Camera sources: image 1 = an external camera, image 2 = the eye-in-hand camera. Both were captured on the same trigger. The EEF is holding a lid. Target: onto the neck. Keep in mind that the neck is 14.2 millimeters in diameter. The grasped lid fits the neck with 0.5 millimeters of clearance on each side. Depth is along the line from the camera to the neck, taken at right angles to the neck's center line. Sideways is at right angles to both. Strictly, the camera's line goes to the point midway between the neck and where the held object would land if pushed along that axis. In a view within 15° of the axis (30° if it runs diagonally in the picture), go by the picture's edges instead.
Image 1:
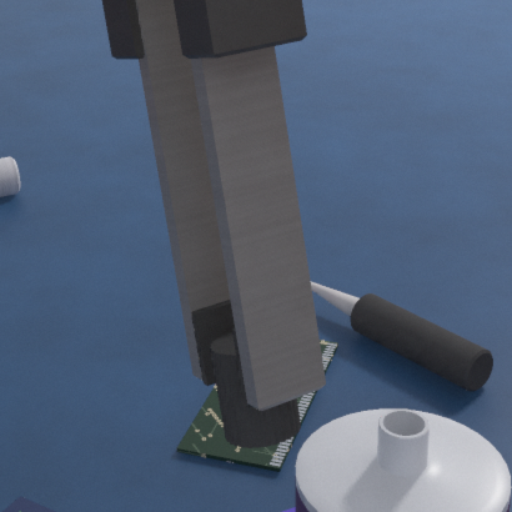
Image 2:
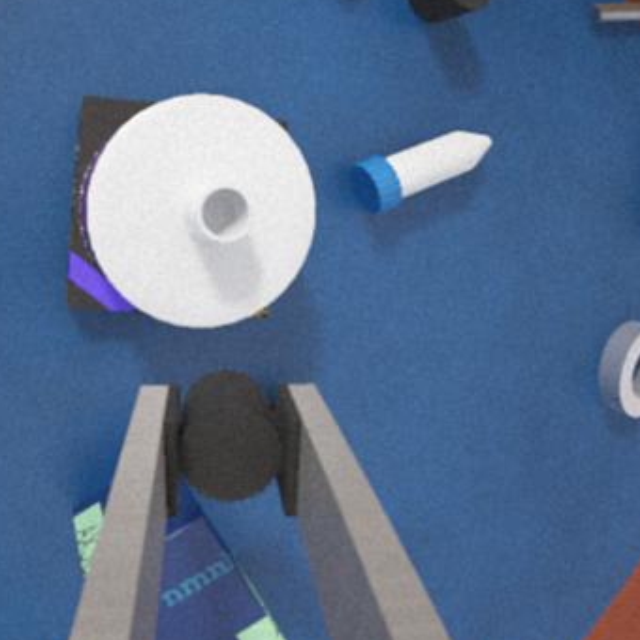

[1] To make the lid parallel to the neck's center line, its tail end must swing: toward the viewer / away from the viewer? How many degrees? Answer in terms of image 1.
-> toward, 12°
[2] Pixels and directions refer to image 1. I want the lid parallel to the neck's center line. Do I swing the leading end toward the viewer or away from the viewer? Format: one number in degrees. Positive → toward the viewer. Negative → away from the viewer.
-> -12
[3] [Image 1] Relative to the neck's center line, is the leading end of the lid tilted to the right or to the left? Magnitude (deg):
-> right, 9°
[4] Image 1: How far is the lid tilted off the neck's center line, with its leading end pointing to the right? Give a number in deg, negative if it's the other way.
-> 9
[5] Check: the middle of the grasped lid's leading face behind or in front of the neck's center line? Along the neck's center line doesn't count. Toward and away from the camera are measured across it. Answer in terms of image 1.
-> in front
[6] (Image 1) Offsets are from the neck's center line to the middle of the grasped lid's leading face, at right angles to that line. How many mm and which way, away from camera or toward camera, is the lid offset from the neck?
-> 23 mm toward the camera.
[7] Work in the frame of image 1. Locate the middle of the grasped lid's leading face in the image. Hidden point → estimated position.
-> (263, 431)
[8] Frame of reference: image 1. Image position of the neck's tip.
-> (403, 423)
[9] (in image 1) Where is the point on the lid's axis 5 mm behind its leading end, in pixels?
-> (260, 413)
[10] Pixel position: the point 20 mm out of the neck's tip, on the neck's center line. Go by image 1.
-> (406, 361)
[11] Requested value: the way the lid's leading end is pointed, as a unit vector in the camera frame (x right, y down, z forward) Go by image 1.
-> [0.16, 0.97, 0.16]
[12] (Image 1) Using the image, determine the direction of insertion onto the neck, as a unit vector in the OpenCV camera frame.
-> [0.03, 0.92, 0.38]
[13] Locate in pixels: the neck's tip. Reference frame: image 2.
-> (225, 212)
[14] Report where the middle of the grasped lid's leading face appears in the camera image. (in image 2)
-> (225, 411)
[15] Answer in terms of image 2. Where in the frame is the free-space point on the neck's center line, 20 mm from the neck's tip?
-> (255, 215)
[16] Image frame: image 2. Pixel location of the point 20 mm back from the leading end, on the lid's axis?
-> (229, 446)
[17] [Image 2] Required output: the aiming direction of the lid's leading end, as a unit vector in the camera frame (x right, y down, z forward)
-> [0.00, -0.31, 0.95]
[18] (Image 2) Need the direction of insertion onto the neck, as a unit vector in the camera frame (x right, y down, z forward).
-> [-0.26, -0.29, 0.92]
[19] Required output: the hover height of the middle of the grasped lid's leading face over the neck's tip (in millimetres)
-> 12 mm
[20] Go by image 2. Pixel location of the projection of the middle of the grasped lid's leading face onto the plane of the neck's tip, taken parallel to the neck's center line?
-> (211, 395)
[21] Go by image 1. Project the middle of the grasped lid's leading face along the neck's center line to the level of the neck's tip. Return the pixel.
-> (263, 468)
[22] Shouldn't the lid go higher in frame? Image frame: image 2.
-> Yes
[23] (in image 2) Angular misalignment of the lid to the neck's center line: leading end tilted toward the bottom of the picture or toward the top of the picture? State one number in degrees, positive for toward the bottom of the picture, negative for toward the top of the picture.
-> -8
